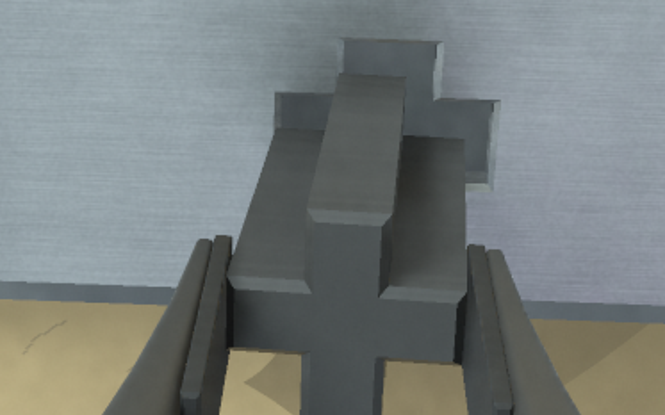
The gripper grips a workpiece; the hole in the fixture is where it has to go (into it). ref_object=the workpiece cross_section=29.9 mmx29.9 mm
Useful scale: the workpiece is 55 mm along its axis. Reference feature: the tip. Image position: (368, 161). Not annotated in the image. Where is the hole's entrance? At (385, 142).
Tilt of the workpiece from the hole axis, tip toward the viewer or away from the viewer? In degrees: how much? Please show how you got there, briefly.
If it were straight, the workpiece would be seen about 27° from end-on
It's seen about 22° from end-on
Its tail end leans 27 - 22 = 5° toward the viewer, so its tip points away from the viewer
Answer: away, 5°

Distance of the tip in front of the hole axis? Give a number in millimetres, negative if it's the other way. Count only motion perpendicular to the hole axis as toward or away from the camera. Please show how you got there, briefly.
Tip at (368, 161), hole at (385, 142)
Gap along the axis ≈ 2.7 mm
Pushed straight in, it lands at (368, 153)
Its miss has a component of 10.5 px away from the viewer
Scale that way ≈ 5.52 px/mm
Offset = 10.5 / 5.52 = 1.9 mm
Answer: -1.9

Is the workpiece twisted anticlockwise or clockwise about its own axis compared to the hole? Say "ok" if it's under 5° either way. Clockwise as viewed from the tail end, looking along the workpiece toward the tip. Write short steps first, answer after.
Across its tip, its midline runs from (283, 155) to (454, 166)
Matched to the hole, that would run from (283, 155) to (454, 166)
So it's rolled about 0°
Answer: ok

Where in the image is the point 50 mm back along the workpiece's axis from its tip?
(346, 306)

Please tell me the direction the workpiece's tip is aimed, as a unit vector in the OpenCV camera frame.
[0.07, -0.33, 0.94]

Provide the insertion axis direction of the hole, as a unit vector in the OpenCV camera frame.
[0.01, -0.41, 0.91]

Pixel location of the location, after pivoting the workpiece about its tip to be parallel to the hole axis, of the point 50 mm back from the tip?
(369, 338)
